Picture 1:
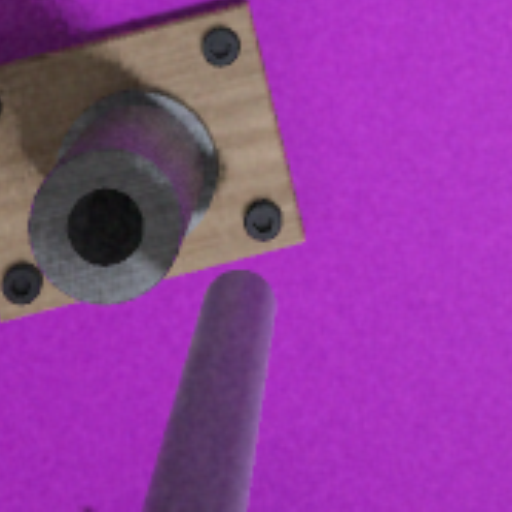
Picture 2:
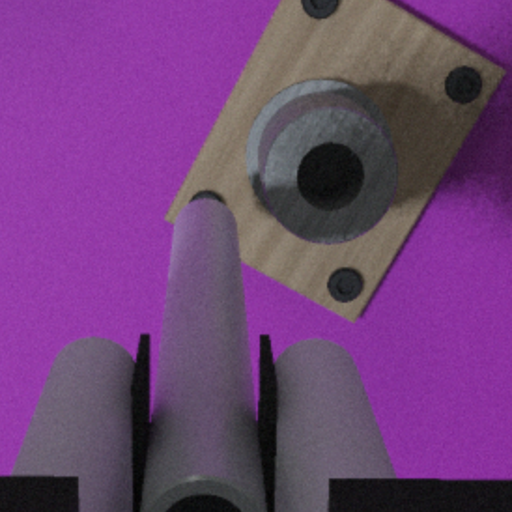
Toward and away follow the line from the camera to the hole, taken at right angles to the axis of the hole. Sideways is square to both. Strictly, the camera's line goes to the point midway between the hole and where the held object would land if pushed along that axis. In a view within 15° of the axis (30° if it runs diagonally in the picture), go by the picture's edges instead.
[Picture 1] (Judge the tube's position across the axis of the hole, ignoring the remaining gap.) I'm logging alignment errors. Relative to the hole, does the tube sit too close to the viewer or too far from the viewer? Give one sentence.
It sits too far from the viewer.

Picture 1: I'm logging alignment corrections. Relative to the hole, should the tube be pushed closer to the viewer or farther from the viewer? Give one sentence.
It should be pushed closer to the viewer.

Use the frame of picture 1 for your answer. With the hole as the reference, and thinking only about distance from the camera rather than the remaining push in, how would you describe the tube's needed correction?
Closer to the camera

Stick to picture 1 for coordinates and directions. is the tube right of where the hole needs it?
yes
